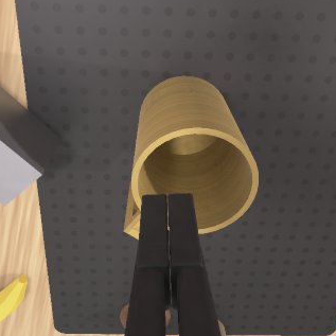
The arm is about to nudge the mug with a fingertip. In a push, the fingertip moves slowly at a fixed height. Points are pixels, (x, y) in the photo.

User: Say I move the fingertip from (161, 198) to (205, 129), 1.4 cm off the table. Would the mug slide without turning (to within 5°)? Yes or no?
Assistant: No
